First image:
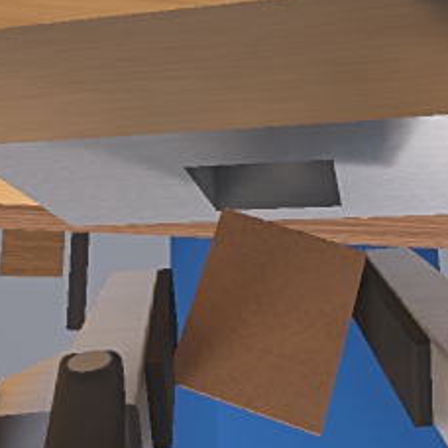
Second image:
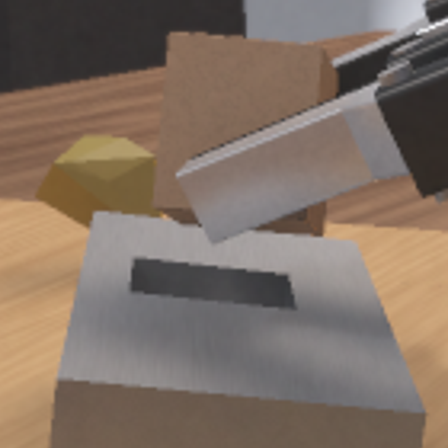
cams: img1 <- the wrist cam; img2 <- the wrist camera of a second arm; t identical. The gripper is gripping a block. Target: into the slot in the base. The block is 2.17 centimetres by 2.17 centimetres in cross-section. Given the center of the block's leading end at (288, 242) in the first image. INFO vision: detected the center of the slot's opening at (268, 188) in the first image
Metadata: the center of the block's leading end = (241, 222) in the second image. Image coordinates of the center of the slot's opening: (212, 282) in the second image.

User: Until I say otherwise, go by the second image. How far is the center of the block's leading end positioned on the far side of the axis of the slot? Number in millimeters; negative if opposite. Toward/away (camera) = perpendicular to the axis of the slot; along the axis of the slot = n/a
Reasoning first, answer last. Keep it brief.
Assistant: The second image: leading end at (241, 222), slot at (212, 282)
The first image: leading end at (288, 242), slot at (268, 188)
Let g be the gap along the axis, d the offset away from the second image's camera, and s the offset to the right in the second image
s ≈ 3.0 mm
In the second image it looks 9.3 mm out along the axis: 0.98 g + 0.22 d = 9.3
In the first image it looks 3.3 mm across the axis (right is positive): -0.99 d - 0.11 s = 3.3
Solving: g = 10.3 mm, d = -3.7 mm
So: -3.7

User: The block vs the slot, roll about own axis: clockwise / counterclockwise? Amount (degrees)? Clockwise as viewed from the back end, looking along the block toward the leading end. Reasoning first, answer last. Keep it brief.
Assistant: Across its leading end, its midline runs from (166, 216) to (315, 229)
Matched to the slot, that would run from (165, 214) to (315, 230)
So it's rolled about 12° clockwise
So: 12° clockwise

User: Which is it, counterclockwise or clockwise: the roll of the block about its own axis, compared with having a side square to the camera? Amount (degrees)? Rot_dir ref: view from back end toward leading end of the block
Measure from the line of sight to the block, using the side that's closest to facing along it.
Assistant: 9° clockwise

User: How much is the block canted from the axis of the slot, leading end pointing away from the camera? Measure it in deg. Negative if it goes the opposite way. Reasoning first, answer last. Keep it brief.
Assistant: If it were straight, the block would be seen about 79° from end-on
It's seen about 96° from end-on
Its back end leans 96 - 79 = 17° away from the camera, so its leading end points towards the camera
So: -17
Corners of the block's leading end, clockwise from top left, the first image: (223, 206), (367, 251), (344, 272), (225, 234)
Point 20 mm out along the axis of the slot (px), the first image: (267, 306)
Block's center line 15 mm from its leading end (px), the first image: (261, 335)
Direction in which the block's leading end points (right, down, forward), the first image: [0.31, -0.90, 0.30]
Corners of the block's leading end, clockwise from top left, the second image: (152, 207), (306, 220), (323, 237), (180, 225)
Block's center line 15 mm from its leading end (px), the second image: (250, 122)
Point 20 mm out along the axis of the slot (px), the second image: (228, 151)
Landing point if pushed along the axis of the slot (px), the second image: (232, 290)
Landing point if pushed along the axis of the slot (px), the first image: (288, 181)

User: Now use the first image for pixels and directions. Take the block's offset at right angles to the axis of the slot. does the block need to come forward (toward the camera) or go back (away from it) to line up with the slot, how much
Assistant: back, 3.4 mm

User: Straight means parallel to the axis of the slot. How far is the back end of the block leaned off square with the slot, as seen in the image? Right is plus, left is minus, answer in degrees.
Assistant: -16°

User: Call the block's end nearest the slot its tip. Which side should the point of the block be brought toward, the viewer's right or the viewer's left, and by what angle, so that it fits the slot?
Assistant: The viewer's left, 16°
